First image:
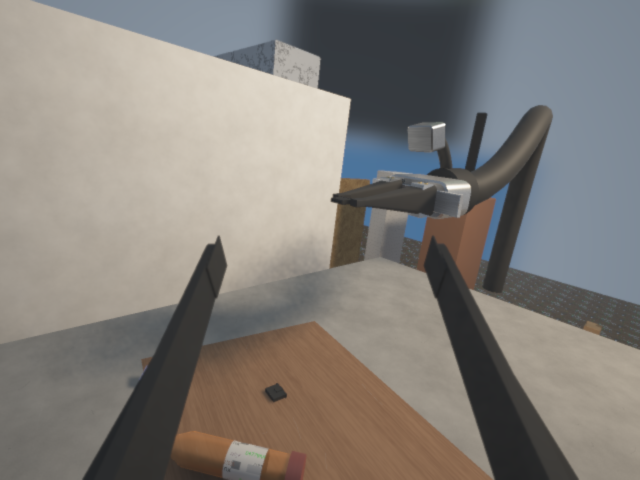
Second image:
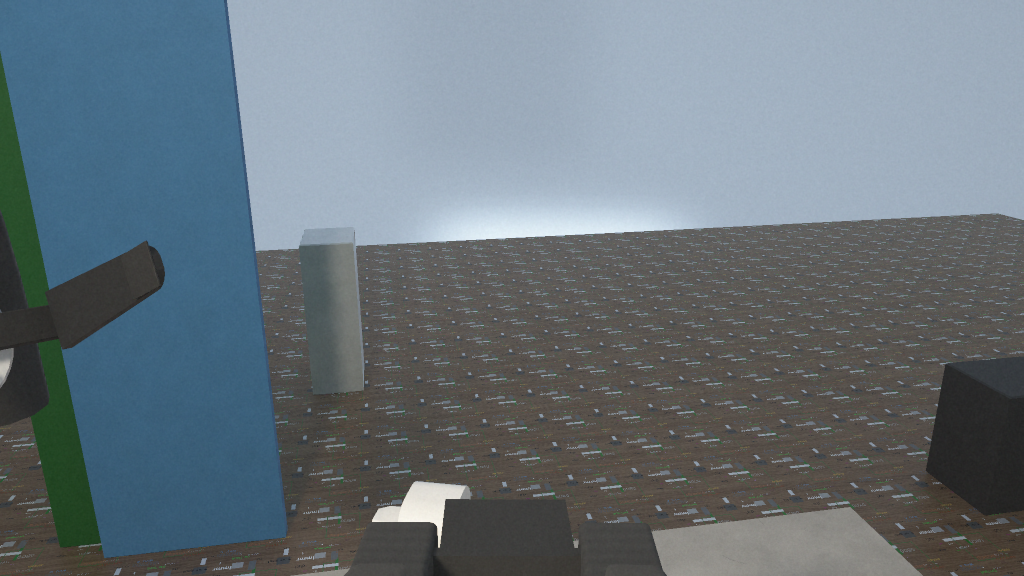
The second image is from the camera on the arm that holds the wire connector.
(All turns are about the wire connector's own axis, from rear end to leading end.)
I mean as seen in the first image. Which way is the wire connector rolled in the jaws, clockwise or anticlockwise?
anticlockwise
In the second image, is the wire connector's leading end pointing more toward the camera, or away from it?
away
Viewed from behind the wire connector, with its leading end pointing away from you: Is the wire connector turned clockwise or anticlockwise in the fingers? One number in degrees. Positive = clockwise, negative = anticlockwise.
+2
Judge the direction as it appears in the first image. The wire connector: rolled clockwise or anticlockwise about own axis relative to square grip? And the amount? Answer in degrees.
2 degrees anticlockwise
